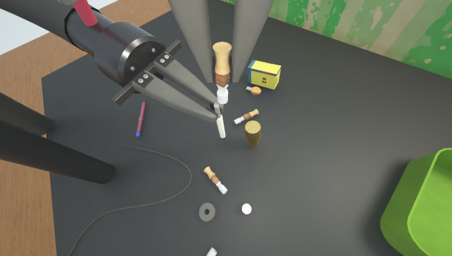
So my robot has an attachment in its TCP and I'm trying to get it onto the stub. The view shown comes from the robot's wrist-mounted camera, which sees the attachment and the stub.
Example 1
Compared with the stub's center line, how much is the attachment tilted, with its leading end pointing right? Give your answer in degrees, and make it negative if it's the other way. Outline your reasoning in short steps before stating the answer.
Leading end at [222, 100]
50 mm back along its center line: [222, 57]
If it were straight, that would be at [217, 63]
The difference has a component of 6.0 px right
At about 1.27 px/mm, that's 6.0 / 1.27 = 4.7 mm
Its tail end leans asin(4.7 / 50) = 5° that way, so its leading end points left
=> -5
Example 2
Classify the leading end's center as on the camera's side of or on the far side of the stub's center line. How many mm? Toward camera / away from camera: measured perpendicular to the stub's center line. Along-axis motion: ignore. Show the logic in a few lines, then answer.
Leading end at [222, 100], stub at [216, 104]
Gap along the axis ≈ 1.4 mm
Pushed straight on, it lands at [222, 101]
Its miss has a component of 2.6 px away from the camera
Scale that way ≈ 0.78 px/mm
Offset = 2.6 / 0.78 = 3.3 mm
=> far side, 3.3 mm
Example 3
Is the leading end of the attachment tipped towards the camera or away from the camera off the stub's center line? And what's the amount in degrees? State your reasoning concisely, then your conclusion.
If it were straight, the attachment would be seen about 35° from end-on
It's seen about 42° from end-on
Its tail end leans 42 - 35 = 7° away from the camera, so its leading end points towards the camera
=> towards, 7 deg
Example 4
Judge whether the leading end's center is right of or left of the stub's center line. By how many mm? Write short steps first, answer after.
Leading end at [222, 100], stub at [216, 104]
Gap along the axis ≈ 1.4 mm
Pushed straight on, it lands at [222, 101]
Its miss has a component of 7.0 px right
Scale that way ≈ 0.93 px/mm
Offset = 7.0 / 0.93 = 7.5 mm
=> right, 7.5 mm
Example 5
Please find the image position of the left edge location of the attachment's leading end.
[217, 100]
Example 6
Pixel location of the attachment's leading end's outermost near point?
[223, 104]
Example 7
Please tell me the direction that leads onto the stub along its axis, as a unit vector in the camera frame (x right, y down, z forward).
[0.06, 0.41, 0.91]
